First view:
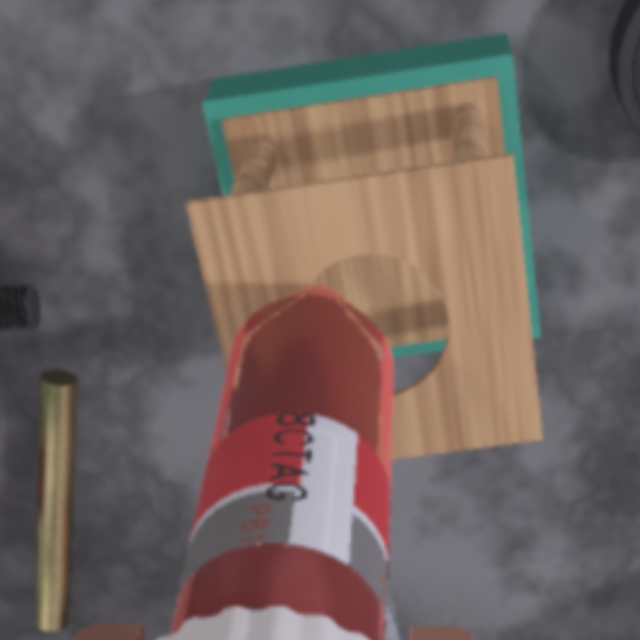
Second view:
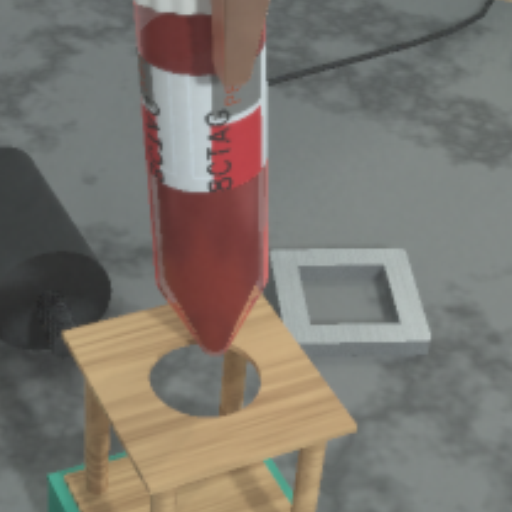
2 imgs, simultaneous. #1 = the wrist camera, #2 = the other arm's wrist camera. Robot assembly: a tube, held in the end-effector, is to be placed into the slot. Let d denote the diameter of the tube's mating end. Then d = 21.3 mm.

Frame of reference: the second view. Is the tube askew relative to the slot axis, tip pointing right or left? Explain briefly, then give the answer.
Tip at (215, 346)
50 mm back along its center line: (205, 141)
If it were straight, that would be at (232, 137)
The difference has a component of 25.9 px left
At about 5.73 px/mm, that's 25.9 / 5.73 = 4.5 mm
Its rear end leans asin(4.5 / 50) = 5° that way, so its tip points right
Answer: Right
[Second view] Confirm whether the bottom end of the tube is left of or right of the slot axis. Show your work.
Tip at (215, 346), slot at (205, 376)
Gap along the axis ≈ 0.4 mm
Pushed straight in, it lands at (214, 348)
Its miss has a component of 7.5 px right
Scale that way ≈ 5.13 px/mm
Offset = 7.5 / 5.13 = 1.5 mm
Answer: Right
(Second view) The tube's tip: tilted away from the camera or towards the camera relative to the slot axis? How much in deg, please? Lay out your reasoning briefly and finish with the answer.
Tip at (215, 346)
50 mm back along its center line: (205, 141)
If it were straight, that would be at (232, 137)
The difference has a component of 4.6 px towards the camera
At about 3.29 px/mm, that's 4.6 / 3.29 = 1.4 mm
Its rear end leans asin(1.4 / 50) = 2° that way, so its tip points away from the camera
Answer: Away, 2 degrees
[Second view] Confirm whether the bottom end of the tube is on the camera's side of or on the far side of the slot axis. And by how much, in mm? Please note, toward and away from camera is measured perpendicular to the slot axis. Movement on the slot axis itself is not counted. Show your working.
The second view: tip at (215, 346), slot at (205, 376)
The first view: tip at (319, 301), slot at (372, 328)
Let g be the gap along the axis, d the offset away from the second view's camera, and s the offset to the right in the second view
s ≈ 1.5 mm
In the second view it looks 6.1 mm out along the axis: 0.72 g + 0.7 d = 6.1
In the first view it looks -7.6 mm across the axis (right is positive): -0.96 d + 0.26 s = -7.6
Solving: g = 0.4 mm, d = 8.3 mm
Answer: Far side, 8.3 mm
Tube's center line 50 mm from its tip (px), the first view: (295, 507)
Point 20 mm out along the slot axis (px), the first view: (368, 388)
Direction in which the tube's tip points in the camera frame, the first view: [0.01, -0.64, 0.77]
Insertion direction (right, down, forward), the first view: [0.00, -0.56, 0.83]
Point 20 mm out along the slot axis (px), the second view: (211, 298)
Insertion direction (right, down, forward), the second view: [-0.04, 0.76, 0.65]
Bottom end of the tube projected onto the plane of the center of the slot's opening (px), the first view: (320, 300)
